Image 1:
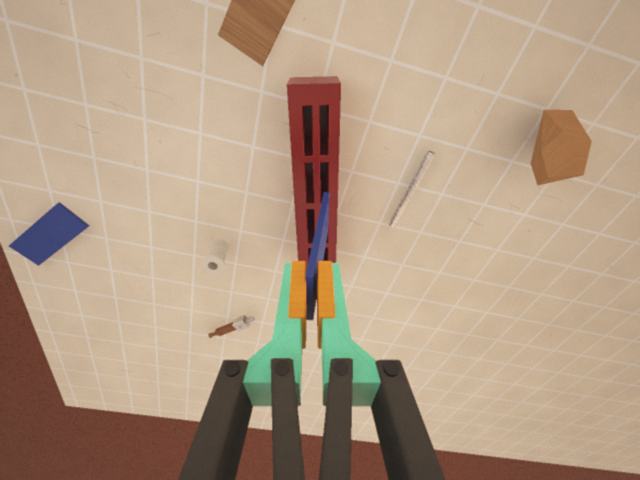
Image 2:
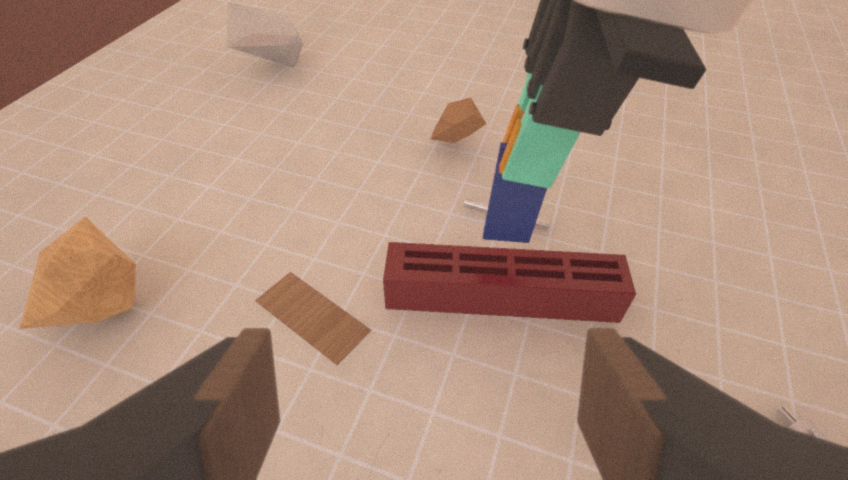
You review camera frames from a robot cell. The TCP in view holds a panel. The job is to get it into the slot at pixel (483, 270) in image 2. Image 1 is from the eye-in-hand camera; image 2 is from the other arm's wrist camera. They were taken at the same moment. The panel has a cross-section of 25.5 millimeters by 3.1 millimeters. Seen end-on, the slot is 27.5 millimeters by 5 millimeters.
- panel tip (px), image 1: [326, 211]
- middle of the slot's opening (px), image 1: [309, 184]
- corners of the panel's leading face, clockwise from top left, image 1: [324, 191], [329, 192], [328, 229], [323, 229]
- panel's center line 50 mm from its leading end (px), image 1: [315, 266]
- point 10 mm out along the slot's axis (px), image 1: [309, 191]
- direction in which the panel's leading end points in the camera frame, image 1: [0.13, -0.57, 0.81]
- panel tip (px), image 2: [505, 239]
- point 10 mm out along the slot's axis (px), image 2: [485, 258]
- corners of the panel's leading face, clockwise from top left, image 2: [482, 235], [528, 238], [529, 243], [482, 239]
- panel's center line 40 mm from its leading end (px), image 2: [517, 192]
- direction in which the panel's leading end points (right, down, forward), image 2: [-0.01, 0.56, 0.83]
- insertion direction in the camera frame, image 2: [-0.01, 0.67, 0.74]
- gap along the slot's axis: 16.1 mm
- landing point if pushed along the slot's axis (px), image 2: [501, 258]
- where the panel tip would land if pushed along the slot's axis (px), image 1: [325, 199]
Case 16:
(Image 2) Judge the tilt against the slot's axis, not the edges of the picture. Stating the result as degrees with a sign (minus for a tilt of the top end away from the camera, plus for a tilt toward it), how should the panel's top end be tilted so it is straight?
-7°
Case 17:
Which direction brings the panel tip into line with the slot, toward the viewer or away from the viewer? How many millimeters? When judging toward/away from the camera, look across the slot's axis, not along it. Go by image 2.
toward, 11.3 mm
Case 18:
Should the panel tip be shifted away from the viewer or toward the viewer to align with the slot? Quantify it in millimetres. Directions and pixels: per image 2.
toward, 11.3 mm
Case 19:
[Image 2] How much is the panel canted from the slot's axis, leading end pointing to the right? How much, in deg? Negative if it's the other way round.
-2
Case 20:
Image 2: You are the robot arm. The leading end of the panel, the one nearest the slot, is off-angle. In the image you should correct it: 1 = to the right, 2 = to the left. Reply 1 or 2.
1
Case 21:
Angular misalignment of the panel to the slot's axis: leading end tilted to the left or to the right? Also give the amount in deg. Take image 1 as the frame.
right, 8°
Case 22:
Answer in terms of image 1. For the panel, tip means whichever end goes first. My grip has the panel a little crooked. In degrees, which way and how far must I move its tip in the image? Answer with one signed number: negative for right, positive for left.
8°
